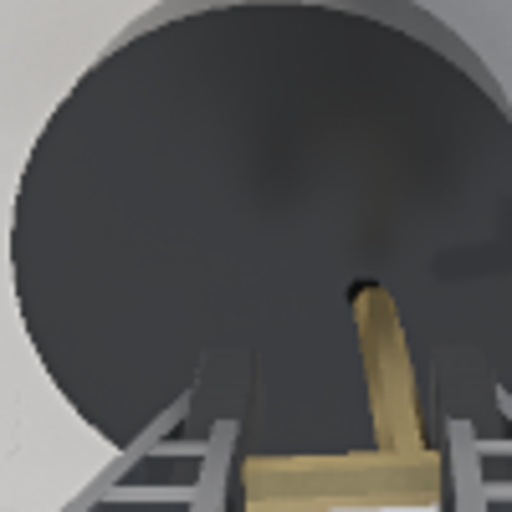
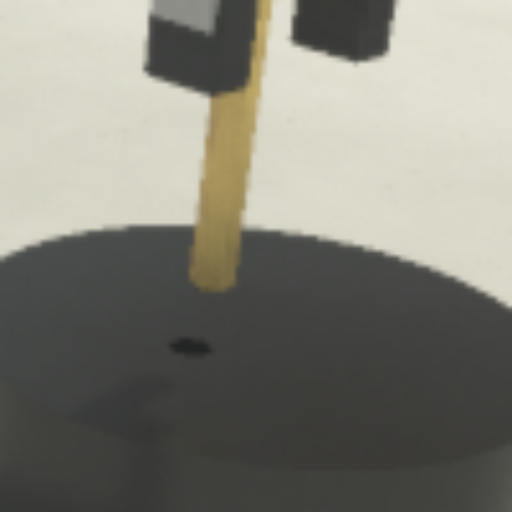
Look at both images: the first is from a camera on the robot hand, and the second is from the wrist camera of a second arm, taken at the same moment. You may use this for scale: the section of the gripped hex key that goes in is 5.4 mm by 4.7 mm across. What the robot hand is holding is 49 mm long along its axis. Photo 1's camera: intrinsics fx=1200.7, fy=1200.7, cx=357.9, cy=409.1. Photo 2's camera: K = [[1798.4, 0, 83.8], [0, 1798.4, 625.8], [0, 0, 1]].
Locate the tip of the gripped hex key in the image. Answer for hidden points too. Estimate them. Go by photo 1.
(374, 303)
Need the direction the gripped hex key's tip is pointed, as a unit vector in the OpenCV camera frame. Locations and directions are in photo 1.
[-0.07, -0.45, 0.89]
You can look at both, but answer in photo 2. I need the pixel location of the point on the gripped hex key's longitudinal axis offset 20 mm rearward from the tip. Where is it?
(232, 121)
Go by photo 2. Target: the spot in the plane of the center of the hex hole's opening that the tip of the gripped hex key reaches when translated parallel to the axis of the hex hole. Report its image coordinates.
(201, 358)
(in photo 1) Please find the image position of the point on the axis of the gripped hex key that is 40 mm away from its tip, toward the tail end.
(404, 447)
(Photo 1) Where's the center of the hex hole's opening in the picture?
(364, 294)
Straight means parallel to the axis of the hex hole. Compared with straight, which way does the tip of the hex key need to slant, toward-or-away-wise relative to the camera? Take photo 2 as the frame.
Toward the camera
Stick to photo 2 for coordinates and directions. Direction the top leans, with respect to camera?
Toward the camera.
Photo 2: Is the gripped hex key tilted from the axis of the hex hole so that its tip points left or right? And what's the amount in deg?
0 degrees
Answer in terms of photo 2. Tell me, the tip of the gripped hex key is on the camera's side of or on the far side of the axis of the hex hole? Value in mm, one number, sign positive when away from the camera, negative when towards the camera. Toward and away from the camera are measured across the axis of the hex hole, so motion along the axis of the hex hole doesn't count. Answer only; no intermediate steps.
-3
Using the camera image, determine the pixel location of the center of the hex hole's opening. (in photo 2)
(190, 347)
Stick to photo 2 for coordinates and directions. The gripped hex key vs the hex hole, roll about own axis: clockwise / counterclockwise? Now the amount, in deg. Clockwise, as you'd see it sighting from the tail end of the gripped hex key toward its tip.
Can't tell exactly from this view: somewhere between 20 degrees clockwise and 13 degrees counterclockwise. I'd look again from closer, or from another side.
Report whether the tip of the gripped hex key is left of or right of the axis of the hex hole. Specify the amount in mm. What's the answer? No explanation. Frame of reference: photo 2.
Right, 2 mm
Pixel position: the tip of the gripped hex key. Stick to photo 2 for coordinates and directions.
(211, 283)
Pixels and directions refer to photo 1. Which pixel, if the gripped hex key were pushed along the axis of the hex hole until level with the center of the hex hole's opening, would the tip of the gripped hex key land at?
(374, 274)
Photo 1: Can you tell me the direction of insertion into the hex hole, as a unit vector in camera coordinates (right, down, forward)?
[0.01, -0.50, 0.87]
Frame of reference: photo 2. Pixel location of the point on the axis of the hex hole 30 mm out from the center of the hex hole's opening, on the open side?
(220, 103)
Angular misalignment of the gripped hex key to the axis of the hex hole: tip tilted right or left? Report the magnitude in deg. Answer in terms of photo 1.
Left, 4 degrees
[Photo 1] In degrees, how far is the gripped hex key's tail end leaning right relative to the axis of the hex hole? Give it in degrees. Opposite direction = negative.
4
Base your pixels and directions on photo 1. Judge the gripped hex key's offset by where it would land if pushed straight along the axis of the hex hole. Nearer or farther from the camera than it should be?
nearer
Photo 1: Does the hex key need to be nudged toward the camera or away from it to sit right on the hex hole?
Away from it
